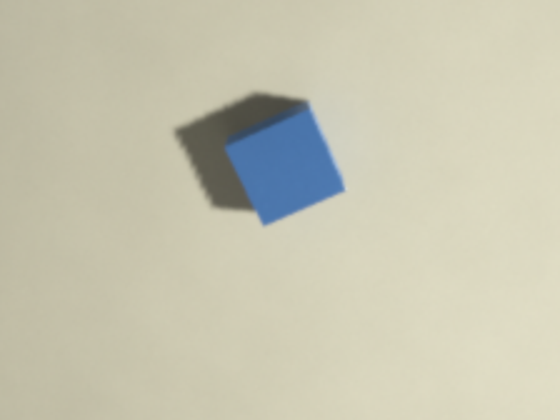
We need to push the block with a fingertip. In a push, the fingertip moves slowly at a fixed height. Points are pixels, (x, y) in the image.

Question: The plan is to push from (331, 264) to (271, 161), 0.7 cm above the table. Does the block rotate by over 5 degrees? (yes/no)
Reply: yes
